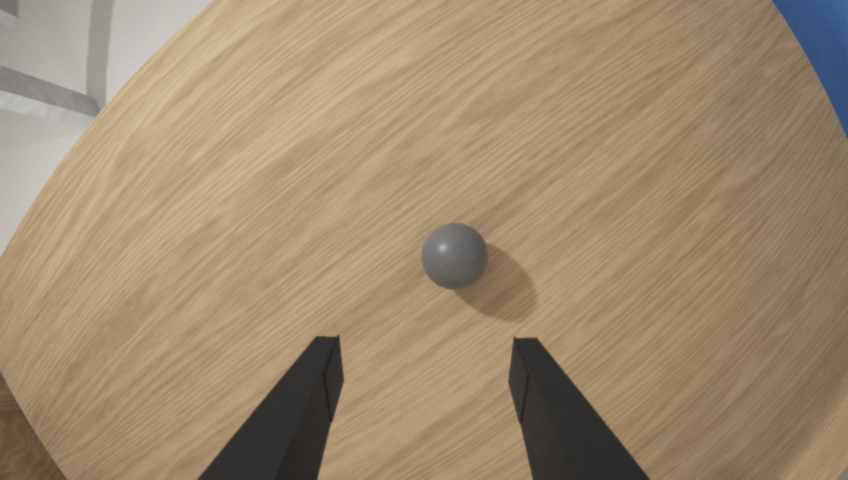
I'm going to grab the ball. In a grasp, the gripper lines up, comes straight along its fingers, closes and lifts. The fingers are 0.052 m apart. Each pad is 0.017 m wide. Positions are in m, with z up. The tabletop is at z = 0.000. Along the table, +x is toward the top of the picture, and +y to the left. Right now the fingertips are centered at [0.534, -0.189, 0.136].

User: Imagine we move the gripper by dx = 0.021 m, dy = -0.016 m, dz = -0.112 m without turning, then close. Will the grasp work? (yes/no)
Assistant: yes
